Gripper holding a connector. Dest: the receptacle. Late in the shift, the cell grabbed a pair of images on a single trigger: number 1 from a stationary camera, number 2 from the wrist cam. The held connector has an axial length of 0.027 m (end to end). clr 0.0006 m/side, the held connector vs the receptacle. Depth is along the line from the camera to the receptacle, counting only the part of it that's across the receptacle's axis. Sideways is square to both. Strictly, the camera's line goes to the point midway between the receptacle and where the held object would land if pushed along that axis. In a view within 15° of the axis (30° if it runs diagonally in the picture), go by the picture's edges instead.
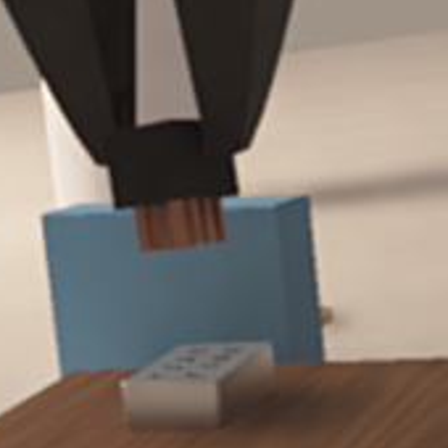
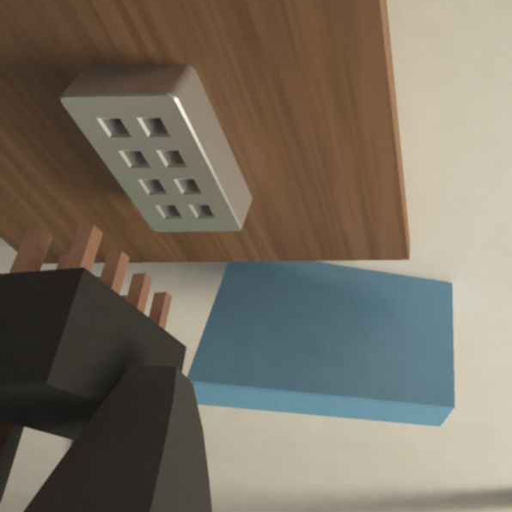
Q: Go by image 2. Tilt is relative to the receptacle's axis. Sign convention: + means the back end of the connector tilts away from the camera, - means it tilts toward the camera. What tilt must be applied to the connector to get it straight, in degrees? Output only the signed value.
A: -3

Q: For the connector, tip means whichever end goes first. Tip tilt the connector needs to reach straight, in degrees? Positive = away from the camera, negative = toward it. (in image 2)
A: +3°

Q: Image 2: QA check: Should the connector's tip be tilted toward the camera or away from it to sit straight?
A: The tip should be tilted 3° away from the camera.

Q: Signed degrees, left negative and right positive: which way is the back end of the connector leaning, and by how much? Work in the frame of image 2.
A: +10°

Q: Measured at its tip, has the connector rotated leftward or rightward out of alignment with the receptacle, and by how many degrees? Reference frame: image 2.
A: Leftward, 10°

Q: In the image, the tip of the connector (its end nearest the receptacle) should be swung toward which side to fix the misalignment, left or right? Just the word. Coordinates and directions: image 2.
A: right
